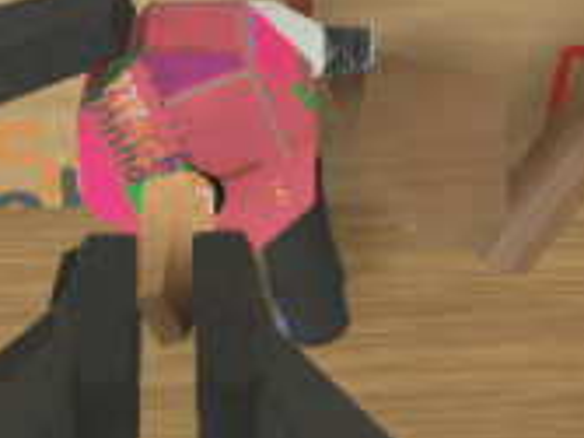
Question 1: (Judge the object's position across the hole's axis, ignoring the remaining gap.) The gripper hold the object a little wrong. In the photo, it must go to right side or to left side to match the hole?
Right side

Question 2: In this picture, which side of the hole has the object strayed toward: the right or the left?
It has strayed toward the left.

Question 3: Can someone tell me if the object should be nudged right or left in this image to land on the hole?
It should be nudged right.

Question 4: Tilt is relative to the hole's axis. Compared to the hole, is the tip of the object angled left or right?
Right.

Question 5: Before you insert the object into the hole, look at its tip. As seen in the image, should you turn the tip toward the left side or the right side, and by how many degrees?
The left side, 4 degrees
